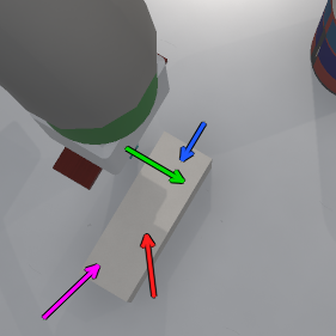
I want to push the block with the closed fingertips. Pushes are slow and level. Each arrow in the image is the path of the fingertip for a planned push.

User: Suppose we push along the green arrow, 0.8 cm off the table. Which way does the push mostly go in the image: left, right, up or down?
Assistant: right

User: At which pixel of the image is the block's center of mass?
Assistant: [147, 218]

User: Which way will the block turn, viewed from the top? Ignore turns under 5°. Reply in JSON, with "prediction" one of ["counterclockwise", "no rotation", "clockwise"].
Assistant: {"prediction": "clockwise"}
